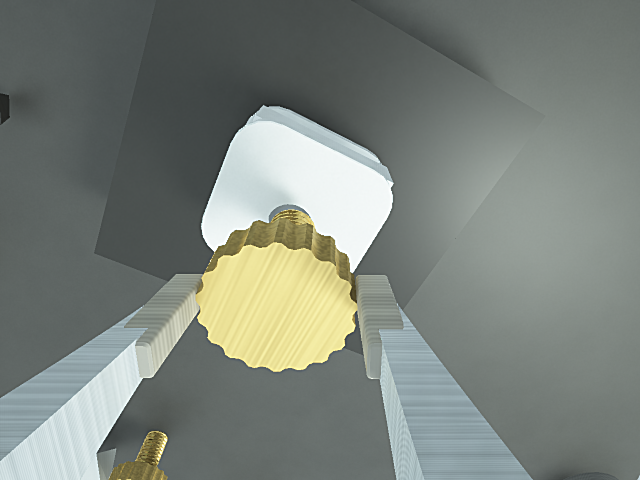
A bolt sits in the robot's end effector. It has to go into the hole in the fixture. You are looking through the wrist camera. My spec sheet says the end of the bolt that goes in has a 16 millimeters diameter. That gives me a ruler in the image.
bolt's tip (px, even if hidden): (292, 230)
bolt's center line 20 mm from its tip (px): (286, 260)
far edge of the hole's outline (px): (286, 244)
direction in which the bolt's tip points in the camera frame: [0.00, -0.48, 0.88]
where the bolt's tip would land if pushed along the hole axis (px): (294, 218)

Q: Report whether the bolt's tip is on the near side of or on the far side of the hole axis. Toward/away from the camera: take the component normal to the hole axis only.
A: near side

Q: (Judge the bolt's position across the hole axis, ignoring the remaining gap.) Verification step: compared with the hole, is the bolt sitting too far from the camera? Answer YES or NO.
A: NO

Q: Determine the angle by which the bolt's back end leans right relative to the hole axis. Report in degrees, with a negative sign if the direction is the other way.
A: 0
